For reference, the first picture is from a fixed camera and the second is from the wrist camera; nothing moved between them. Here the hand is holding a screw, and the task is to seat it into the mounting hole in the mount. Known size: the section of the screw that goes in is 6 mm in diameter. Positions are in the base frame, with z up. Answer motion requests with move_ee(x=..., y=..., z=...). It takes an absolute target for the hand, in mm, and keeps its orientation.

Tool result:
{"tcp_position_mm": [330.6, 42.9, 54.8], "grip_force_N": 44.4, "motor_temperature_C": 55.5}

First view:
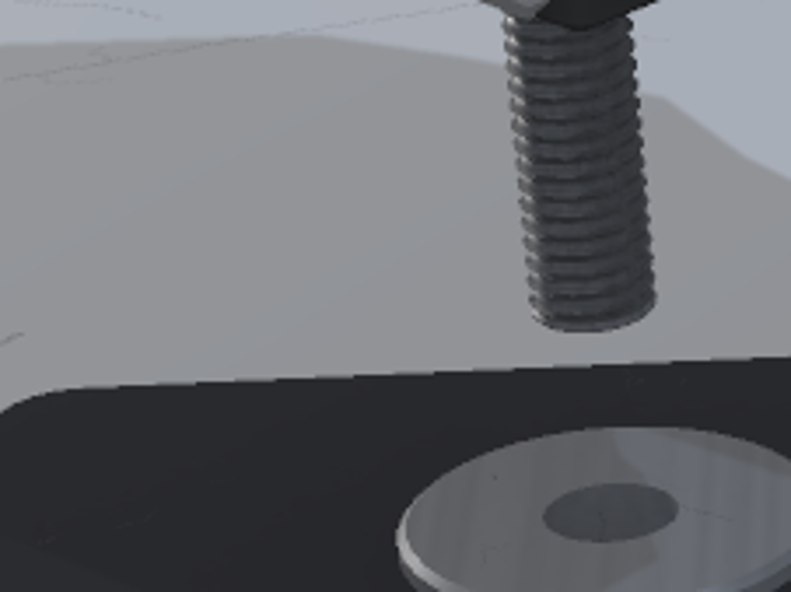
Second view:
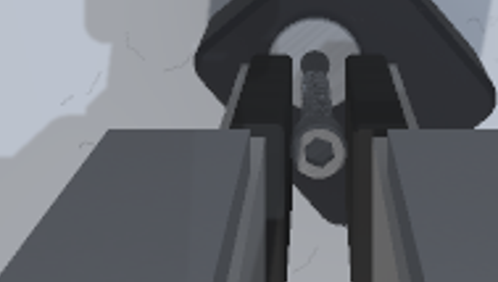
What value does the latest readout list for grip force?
44.4 N

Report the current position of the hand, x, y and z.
[330.6, 42.9, 54.8]
